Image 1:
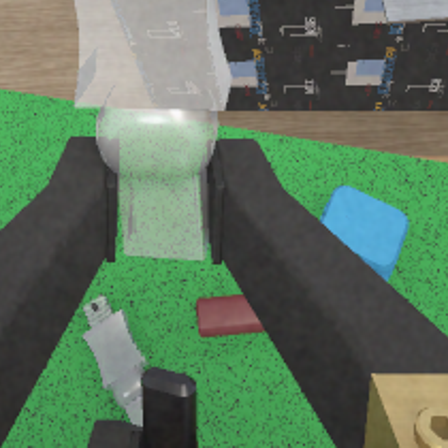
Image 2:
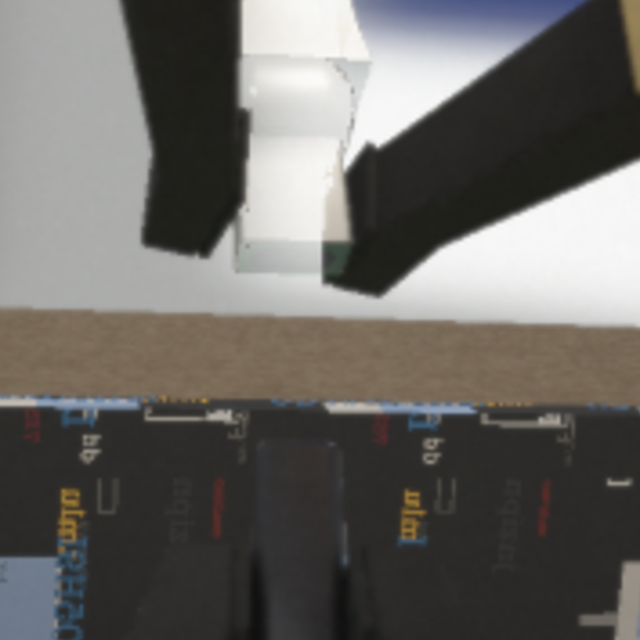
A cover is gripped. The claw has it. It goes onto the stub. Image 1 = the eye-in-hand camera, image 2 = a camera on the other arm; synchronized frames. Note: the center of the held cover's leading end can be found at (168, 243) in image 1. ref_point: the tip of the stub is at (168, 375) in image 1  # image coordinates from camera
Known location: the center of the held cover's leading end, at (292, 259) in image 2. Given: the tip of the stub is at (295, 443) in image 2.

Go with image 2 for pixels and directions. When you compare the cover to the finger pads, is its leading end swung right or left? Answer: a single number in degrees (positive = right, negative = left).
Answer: 5.8
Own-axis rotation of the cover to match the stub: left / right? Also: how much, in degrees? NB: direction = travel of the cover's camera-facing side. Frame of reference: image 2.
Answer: Left, 7.1°
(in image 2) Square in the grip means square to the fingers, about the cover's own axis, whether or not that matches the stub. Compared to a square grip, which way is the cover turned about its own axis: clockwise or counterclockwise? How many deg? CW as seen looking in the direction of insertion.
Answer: Clockwise, 12.5°
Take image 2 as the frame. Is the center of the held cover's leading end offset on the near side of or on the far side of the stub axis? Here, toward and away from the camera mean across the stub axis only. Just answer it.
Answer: Far side
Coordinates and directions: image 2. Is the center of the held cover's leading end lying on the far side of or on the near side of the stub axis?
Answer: Far side
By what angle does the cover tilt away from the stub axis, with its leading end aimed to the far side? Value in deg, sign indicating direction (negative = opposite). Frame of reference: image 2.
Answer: 0.8
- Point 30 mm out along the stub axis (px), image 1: (164, 237)
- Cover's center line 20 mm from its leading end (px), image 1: (159, 145)
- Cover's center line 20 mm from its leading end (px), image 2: (283, 140)
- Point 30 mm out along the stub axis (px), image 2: (292, 233)
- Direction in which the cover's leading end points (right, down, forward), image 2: [0.06, 0.84, -0.54]
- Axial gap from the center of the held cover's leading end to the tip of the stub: 27 mm
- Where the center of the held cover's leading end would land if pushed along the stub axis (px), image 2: (295, 449)
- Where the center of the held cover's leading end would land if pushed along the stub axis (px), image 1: (172, 367)
